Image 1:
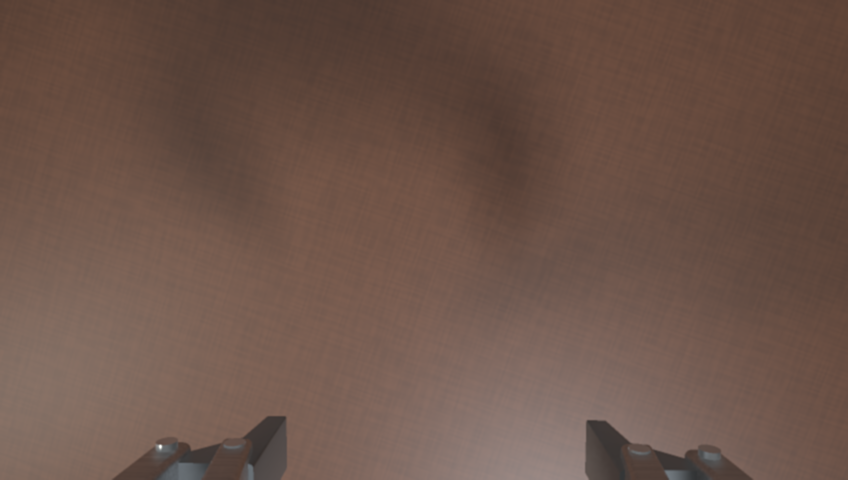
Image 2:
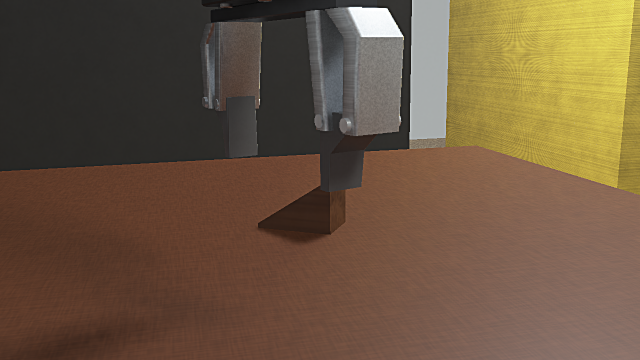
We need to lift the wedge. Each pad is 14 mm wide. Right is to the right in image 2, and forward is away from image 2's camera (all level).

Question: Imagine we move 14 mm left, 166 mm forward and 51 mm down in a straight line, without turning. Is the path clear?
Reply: No
